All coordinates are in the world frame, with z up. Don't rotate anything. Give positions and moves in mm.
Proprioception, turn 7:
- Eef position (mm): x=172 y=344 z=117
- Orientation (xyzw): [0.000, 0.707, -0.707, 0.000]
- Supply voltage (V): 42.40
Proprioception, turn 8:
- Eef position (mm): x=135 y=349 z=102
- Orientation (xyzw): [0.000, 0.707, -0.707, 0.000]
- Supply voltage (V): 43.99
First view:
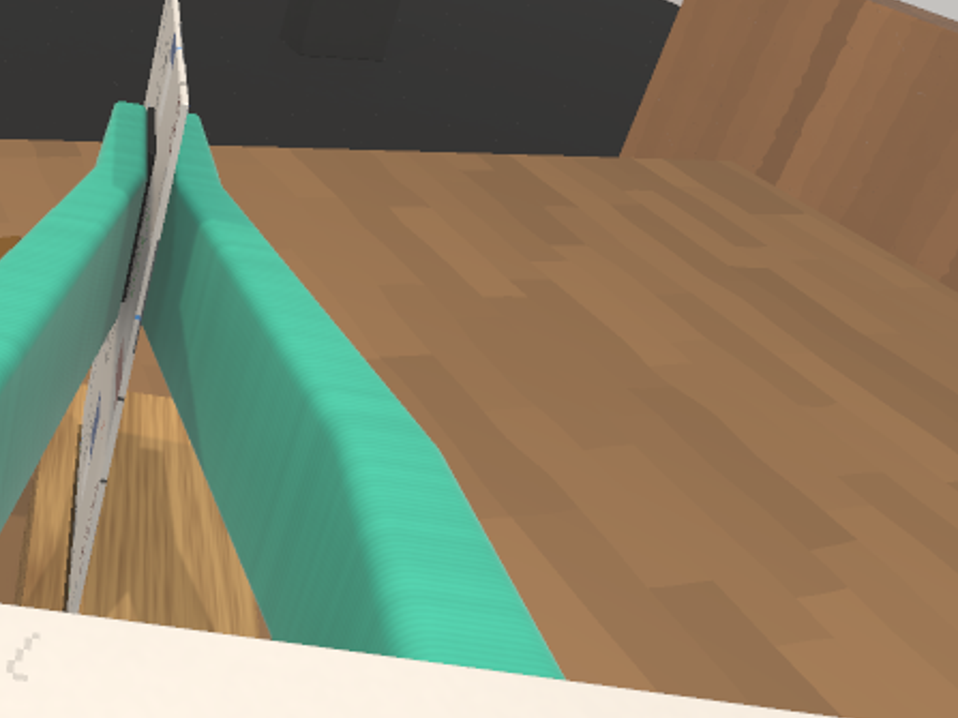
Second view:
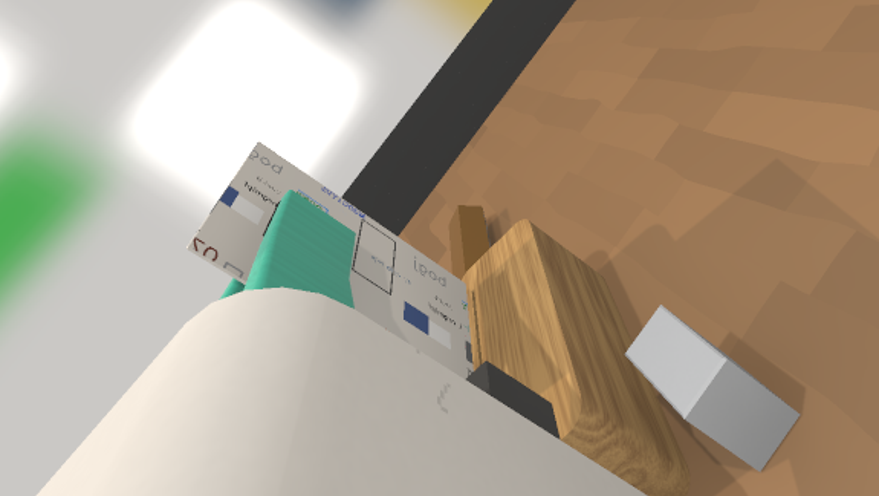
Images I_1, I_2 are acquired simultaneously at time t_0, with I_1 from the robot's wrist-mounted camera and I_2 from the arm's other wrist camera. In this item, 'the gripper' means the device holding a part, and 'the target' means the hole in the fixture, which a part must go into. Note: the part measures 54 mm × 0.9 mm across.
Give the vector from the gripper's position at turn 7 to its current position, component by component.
x=-37 y=5 z=-15

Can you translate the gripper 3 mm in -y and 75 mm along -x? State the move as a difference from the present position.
x=-75 y=-3 z=0
